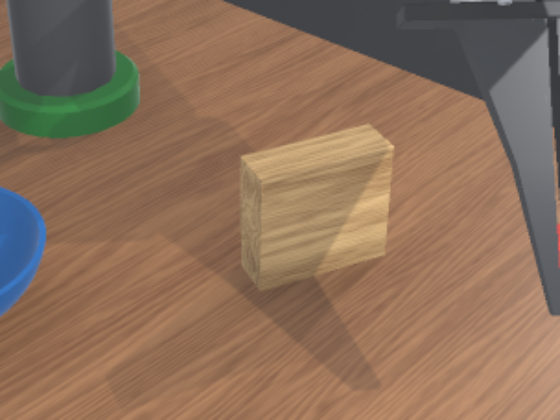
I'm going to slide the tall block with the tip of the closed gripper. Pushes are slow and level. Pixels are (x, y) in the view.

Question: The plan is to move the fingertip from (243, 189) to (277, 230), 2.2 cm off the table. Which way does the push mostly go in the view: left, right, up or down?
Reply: down

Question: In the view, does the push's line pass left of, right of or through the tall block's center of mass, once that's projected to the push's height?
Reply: Left of it

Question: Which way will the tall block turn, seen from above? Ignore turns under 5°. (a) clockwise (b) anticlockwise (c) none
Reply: b
